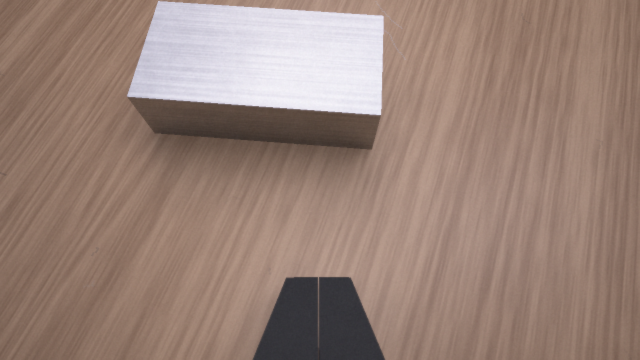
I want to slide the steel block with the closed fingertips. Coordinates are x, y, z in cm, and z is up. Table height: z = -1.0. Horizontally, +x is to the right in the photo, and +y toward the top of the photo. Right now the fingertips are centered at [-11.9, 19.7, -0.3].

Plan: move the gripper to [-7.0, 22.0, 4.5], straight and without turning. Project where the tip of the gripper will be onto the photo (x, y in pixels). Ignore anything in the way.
[629, 92]

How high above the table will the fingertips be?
5.5 cm

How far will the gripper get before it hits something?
All the way

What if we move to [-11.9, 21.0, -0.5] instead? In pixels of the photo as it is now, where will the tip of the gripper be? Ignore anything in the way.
[318, 234]

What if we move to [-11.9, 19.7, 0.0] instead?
[318, 284]

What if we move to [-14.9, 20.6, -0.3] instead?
[202, 248]

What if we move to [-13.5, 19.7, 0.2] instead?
[253, 283]
